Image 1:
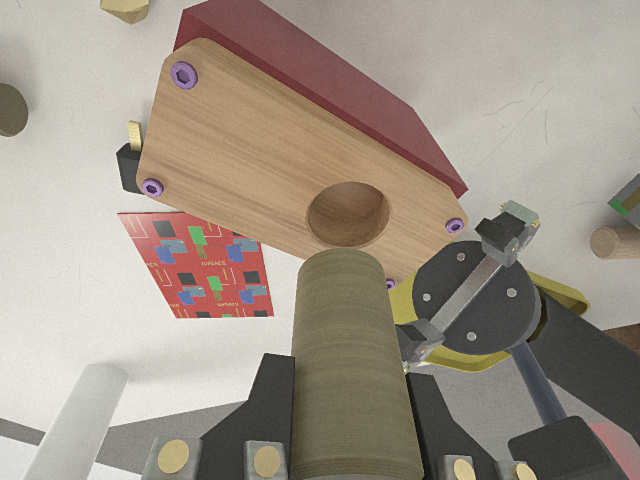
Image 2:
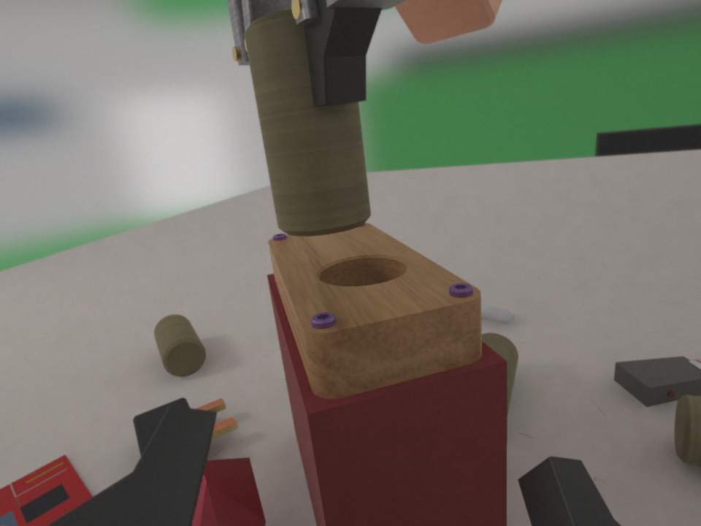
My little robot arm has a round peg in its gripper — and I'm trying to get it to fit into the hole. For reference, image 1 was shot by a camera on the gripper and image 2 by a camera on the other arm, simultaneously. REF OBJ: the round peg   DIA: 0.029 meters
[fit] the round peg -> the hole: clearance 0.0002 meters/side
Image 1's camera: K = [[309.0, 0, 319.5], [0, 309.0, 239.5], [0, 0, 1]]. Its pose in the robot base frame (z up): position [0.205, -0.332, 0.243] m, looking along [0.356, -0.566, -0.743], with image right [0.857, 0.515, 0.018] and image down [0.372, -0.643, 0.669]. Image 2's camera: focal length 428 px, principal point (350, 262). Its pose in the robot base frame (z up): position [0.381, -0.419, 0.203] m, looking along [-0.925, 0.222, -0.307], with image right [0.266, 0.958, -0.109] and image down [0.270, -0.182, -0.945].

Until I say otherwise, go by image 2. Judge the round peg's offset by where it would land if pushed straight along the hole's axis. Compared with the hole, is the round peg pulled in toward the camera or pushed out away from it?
Pulled in
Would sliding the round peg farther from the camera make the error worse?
No
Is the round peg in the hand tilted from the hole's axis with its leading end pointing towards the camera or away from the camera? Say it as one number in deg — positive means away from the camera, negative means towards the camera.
-1.5
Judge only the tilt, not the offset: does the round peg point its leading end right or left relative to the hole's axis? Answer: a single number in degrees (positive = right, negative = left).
0.7
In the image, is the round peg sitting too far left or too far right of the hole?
Left
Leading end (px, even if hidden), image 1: (340, 275)
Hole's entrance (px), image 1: (348, 218)
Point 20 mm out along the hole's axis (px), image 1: (354, 259)
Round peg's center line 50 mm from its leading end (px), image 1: (350, 448)
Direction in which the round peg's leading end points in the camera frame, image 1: [0.01, -0.66, 0.75]
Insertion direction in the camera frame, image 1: [-0.02, -0.67, 0.74]
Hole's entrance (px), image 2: (362, 269)
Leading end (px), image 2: (325, 226)
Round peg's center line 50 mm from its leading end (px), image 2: (300, 50)
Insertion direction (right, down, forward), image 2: [0.11, 0.95, 0.31]
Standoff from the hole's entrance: 1.7 cm
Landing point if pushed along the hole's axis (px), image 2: (332, 277)
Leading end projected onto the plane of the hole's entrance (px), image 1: (337, 241)
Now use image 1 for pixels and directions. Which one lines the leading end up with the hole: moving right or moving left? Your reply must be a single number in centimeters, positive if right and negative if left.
0.5
